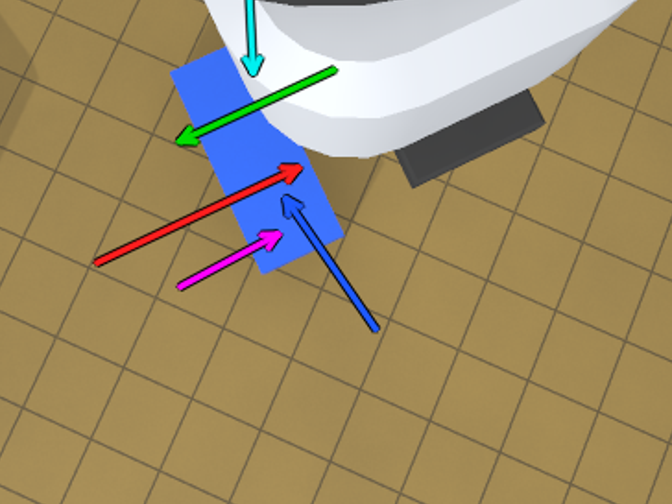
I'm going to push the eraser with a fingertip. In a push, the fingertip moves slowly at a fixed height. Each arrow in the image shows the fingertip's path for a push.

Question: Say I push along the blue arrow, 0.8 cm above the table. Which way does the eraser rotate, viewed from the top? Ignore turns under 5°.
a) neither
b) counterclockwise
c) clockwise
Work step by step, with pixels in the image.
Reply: The push goes from (375, 329) to (285, 198).
In the image, it goes mostly up.
The center of mass is at (257, 155).
The push's line passes through the center of mass.
Pushing up, through the center of mass, slides it with almost no turn.
Answer: a
